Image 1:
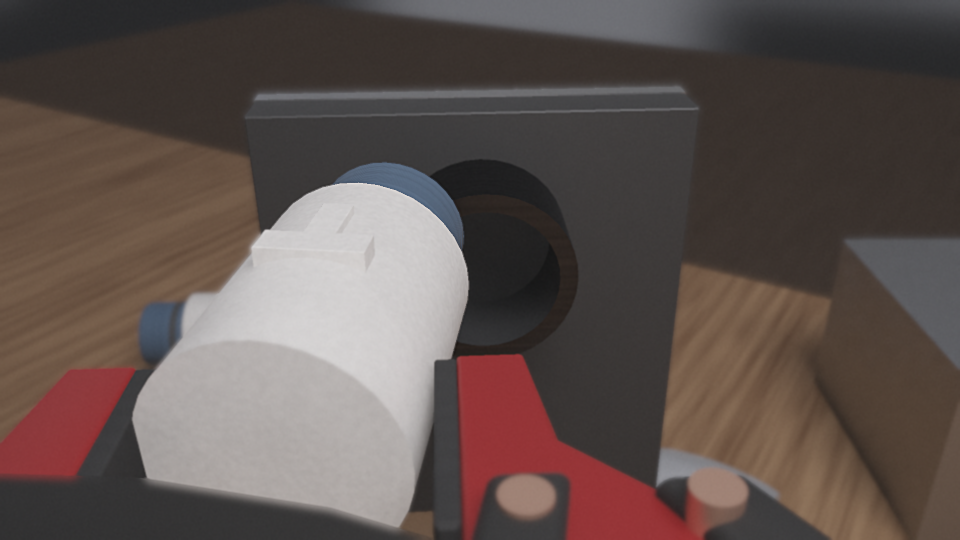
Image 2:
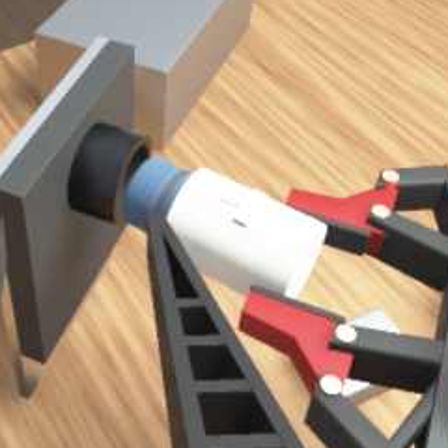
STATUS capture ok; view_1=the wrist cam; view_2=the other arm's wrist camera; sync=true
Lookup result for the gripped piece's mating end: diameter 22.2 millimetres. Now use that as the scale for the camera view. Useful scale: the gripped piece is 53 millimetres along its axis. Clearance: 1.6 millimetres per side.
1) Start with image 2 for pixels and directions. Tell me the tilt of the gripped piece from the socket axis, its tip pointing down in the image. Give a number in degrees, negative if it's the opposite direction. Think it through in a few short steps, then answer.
Tip at (140, 189)
50 mm back along its center line: (293, 265)
If it were straight, that would be at (304, 243)
The difference has a component of 24.1 px down in the image
At about 3.61 px/mm, that's 24.1 / 3.61 = 6.7 mm
Its tail end leans asin(6.7 / 50) = 8° that way, so its tip points up in the image
Answer: -8

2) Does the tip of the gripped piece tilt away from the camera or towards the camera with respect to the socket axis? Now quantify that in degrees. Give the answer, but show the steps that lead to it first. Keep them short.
If it were straight, the gripped piece would be seen about 75° from end-on
It's seen about 69° from end-on
Its tail end leans 75 - 69 = 6° towards the camera, so its tip points away from the camera
Answer: away, 6 degrees

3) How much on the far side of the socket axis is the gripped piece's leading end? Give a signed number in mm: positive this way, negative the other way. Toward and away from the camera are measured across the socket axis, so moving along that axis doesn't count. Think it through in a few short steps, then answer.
Image 2: tip at (140, 189), socket at (133, 181)
Image 1: tip at (391, 229), socket at (485, 281)
Let g be the gap along the axis, d the offset away from image 2's camera, and s the offset downward in image 2
s ≈ 1.7 mm
In image 2 it looks 2.9 mm out along the axis: 0.96 g + 0.27 d = 2.9
In image 1 it looks -13.2 mm across the axis (right is positive): 0.59 d - 0.81 s = -13.2
Solving: g = 8.7 mm, d = -20.0 mm
Answer: -20.0
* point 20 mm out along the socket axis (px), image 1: (492, 345)
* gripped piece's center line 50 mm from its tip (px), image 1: (282, 442)
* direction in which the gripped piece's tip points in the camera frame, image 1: [0.12, -0.47, 0.88]
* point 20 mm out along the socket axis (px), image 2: (190, 199)
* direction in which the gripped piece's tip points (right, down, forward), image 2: [-0.81, -0.40, 0.42]
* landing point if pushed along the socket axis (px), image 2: (114, 180)
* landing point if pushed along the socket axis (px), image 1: (394, 207)
